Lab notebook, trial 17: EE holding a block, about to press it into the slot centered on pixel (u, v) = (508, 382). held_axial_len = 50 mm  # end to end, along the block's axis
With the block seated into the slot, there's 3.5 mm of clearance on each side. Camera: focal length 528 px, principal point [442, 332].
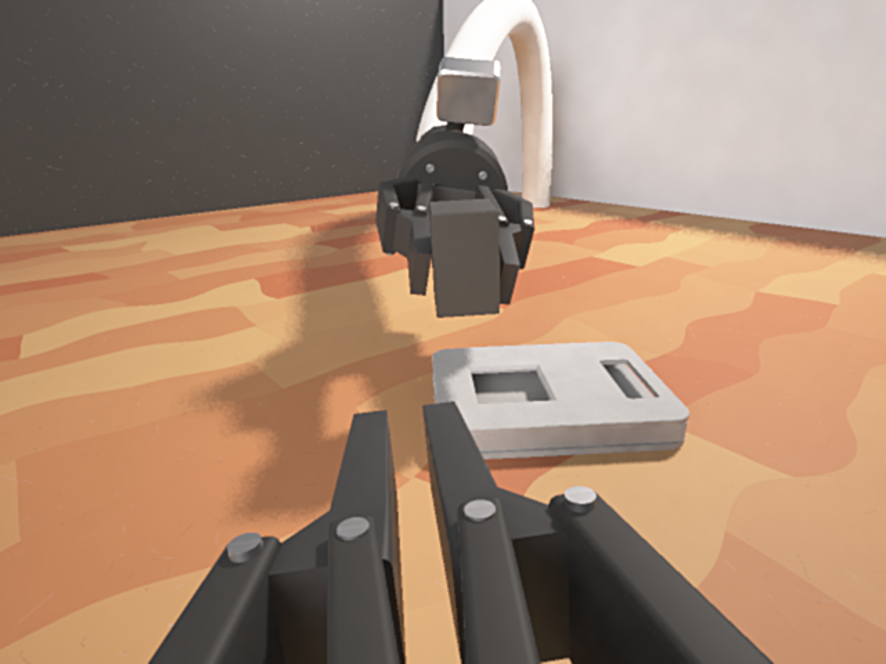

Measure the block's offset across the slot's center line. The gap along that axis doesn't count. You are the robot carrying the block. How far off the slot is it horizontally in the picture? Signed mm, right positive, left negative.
-22.9 mm
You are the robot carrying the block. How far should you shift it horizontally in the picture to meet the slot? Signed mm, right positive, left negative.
+22.9 mm
